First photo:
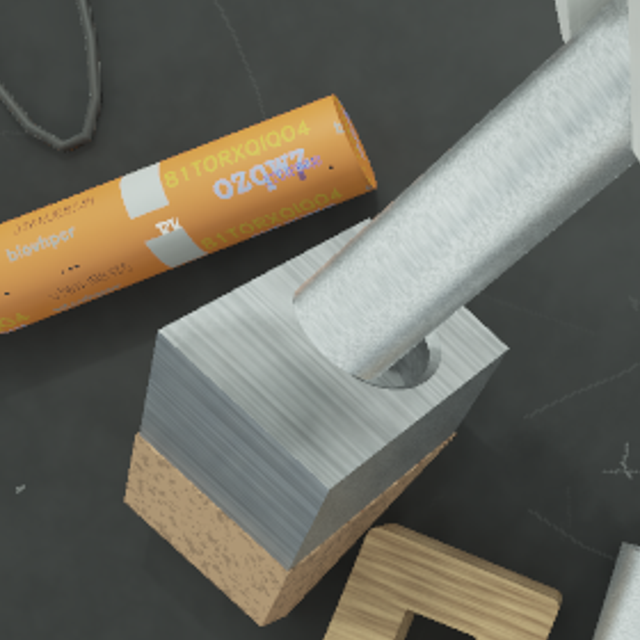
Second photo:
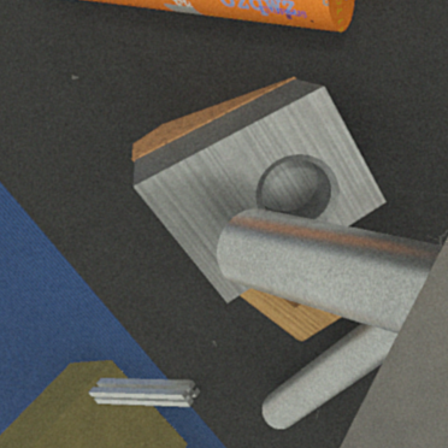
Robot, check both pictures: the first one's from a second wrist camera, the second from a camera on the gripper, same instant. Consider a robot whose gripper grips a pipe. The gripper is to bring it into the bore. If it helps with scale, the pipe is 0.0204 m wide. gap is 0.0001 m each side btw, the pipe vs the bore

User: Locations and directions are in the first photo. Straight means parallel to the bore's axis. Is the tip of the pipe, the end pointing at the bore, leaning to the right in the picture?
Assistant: No
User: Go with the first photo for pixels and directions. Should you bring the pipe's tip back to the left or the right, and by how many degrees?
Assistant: The right, 21°
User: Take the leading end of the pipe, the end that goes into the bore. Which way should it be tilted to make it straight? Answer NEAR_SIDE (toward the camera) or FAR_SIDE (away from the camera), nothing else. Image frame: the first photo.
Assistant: FAR_SIDE
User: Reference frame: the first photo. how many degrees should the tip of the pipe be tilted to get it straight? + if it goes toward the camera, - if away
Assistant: -21°
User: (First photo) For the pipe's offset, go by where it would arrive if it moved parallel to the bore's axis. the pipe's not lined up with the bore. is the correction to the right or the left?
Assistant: to the right
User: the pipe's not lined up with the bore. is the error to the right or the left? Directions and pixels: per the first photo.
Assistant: to the left
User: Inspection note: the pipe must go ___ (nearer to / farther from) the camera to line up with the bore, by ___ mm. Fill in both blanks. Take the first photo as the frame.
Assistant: Farther from, 17 mm
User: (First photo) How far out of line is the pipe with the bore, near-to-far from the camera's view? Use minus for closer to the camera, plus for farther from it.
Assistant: -17 mm
